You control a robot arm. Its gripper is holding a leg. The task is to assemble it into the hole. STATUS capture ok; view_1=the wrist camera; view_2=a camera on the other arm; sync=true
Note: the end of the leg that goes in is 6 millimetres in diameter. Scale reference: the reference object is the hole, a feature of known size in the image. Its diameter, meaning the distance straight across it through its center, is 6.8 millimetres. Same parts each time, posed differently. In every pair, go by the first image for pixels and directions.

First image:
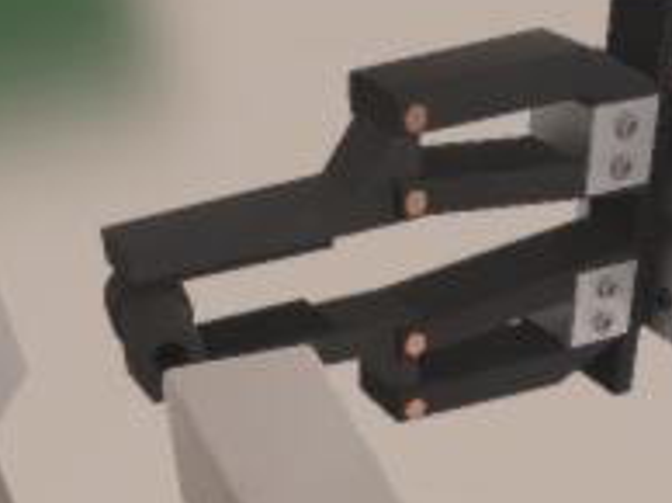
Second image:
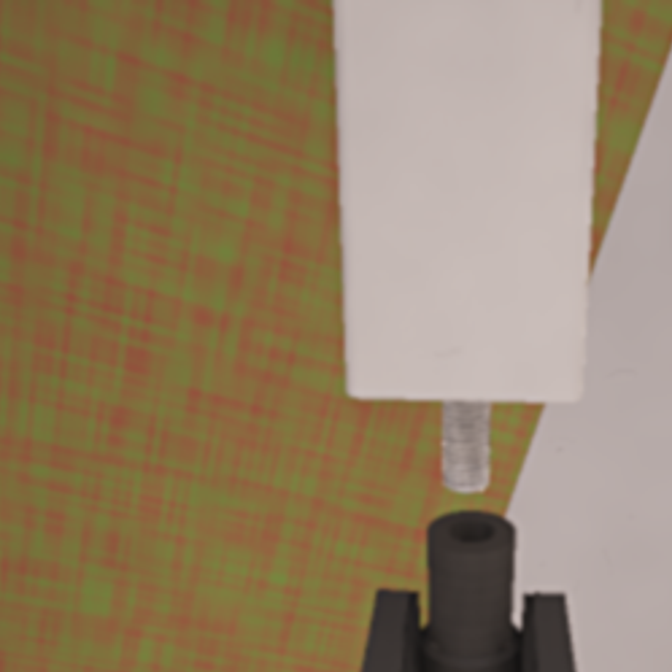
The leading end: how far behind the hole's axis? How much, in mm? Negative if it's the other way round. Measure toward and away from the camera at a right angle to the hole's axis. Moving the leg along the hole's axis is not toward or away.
2.5

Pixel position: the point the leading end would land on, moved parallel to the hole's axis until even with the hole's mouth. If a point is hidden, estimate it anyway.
[208, 357]

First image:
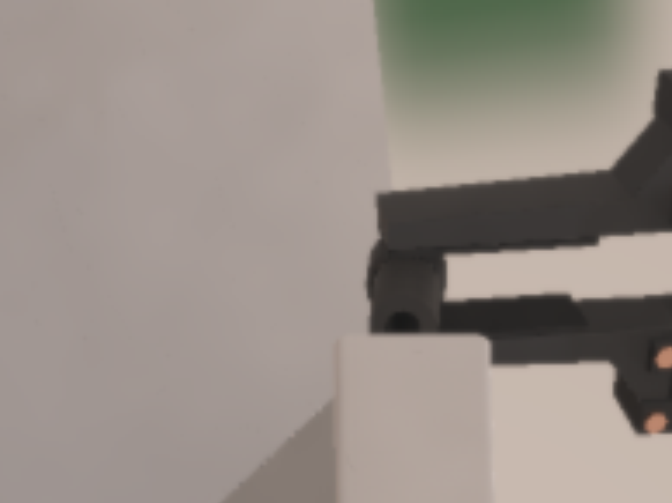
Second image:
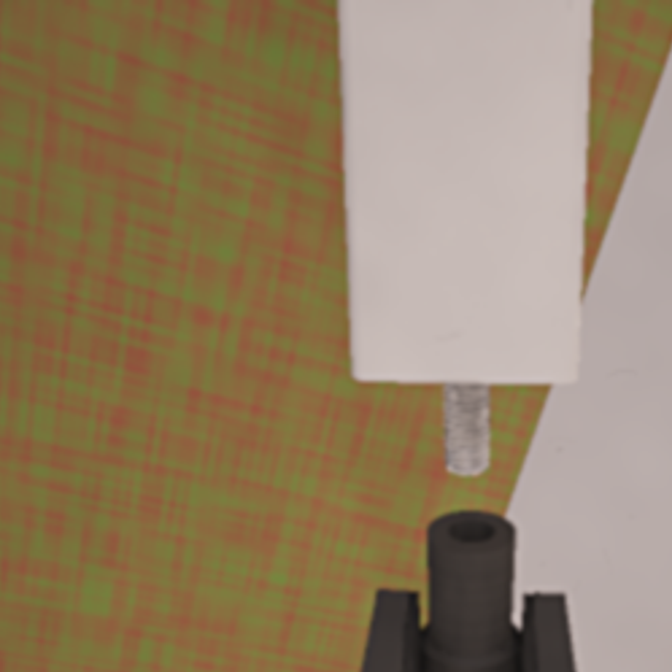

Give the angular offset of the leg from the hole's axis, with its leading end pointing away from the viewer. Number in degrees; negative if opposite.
0

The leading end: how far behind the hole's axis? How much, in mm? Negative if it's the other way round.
0.6

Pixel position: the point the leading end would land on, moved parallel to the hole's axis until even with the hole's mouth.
[412, 332]

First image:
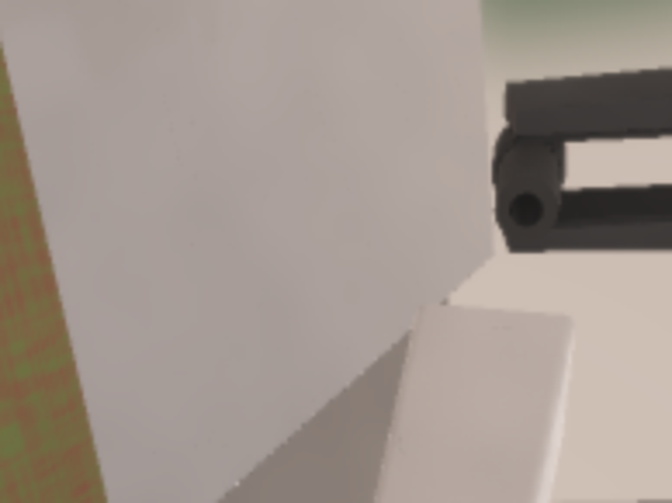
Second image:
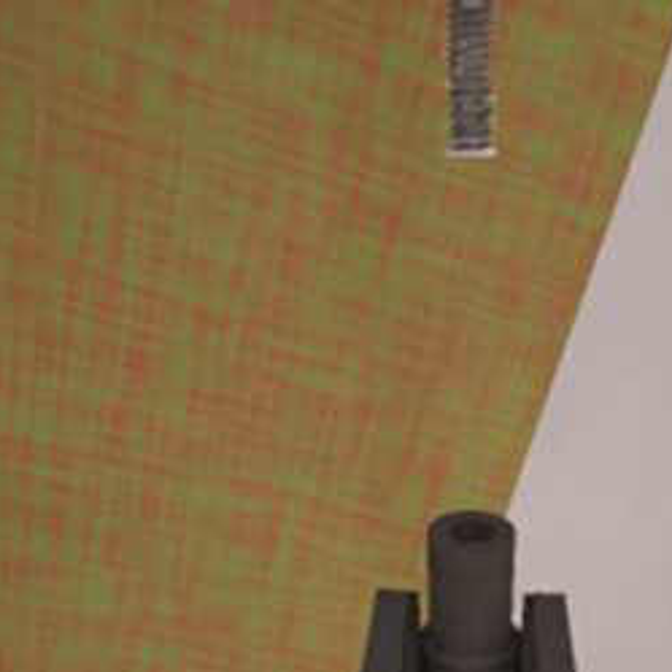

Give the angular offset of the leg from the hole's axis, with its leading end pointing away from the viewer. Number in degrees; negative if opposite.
-2

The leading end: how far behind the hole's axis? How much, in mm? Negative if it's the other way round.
0.5

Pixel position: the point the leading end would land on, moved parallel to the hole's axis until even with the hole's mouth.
[511, 212]

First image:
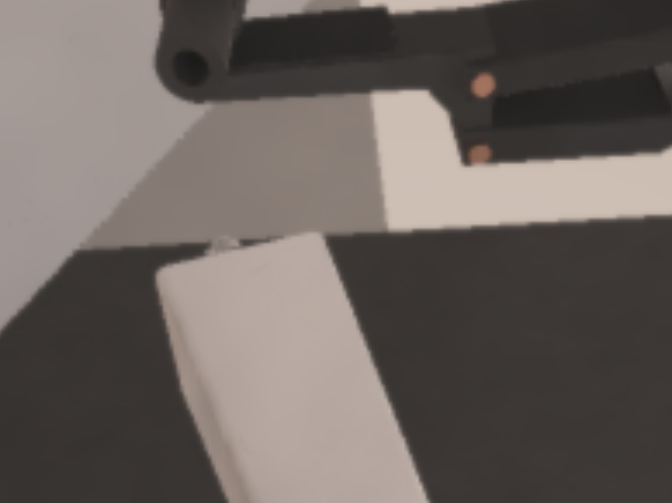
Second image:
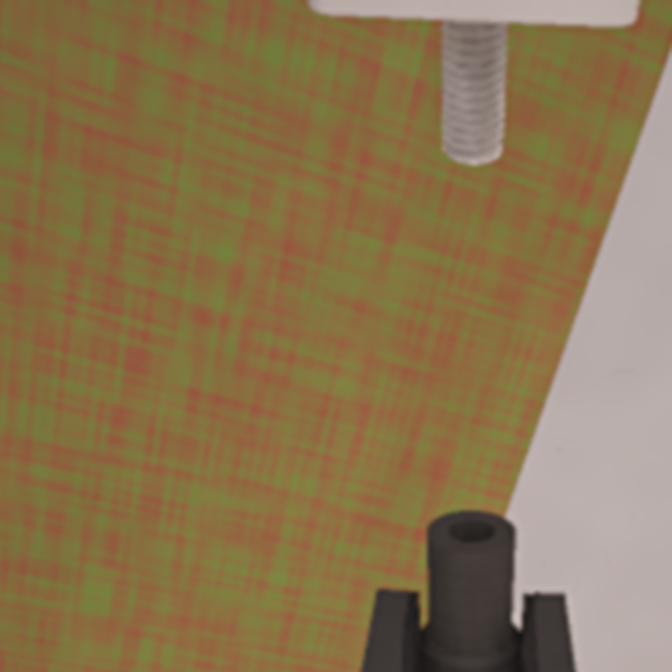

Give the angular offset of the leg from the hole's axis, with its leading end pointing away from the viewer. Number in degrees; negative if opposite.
8

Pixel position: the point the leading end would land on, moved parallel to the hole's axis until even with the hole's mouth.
[252, 69]

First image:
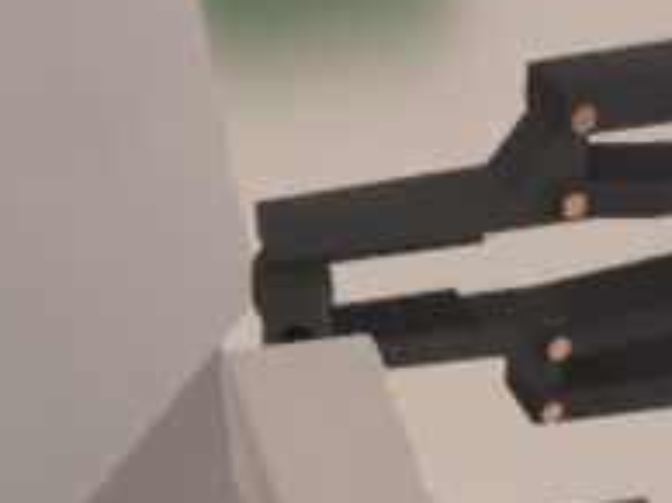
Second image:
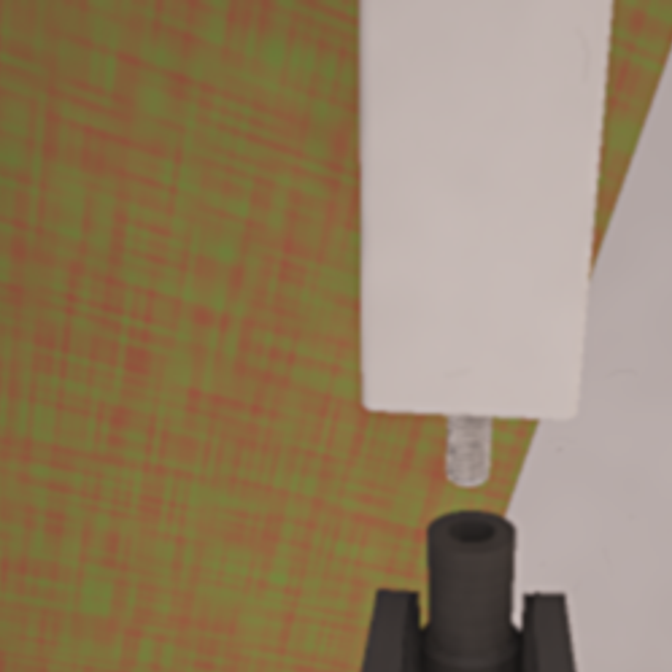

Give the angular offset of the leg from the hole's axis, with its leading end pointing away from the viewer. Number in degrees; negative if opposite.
2

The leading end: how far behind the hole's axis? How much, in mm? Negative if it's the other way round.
0.6

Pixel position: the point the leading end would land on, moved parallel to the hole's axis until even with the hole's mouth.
[284, 347]

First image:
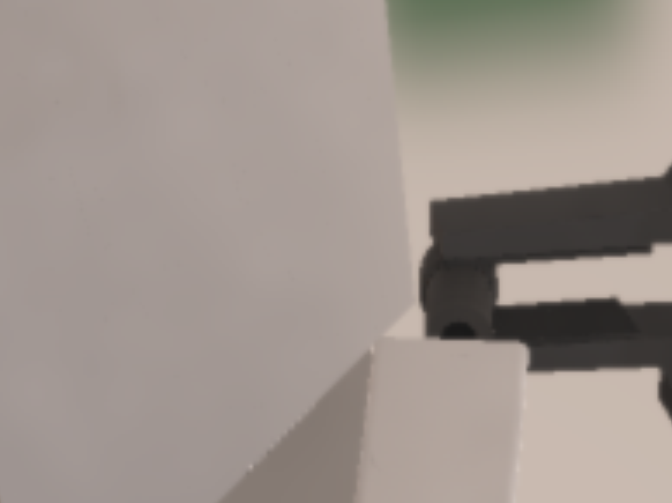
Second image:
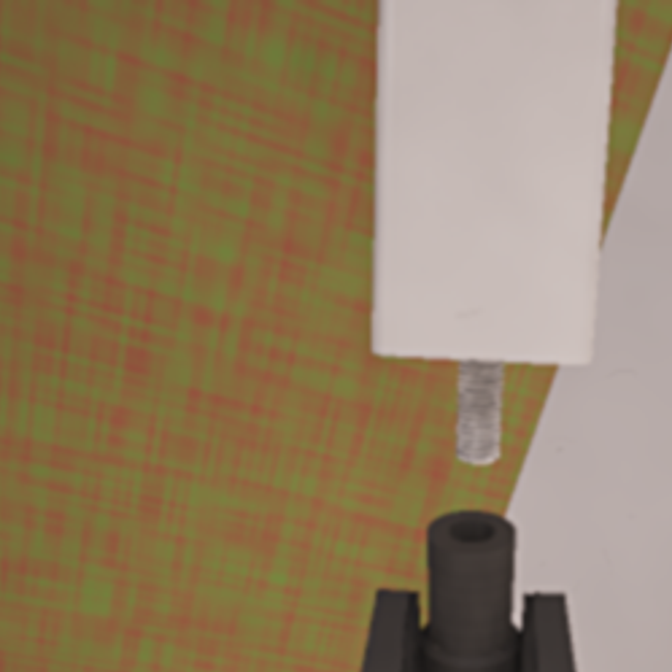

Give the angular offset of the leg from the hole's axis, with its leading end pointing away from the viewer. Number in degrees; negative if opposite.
2

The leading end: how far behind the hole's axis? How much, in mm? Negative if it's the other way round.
-0.7

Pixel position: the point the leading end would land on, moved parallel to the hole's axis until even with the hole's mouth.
[453, 335]
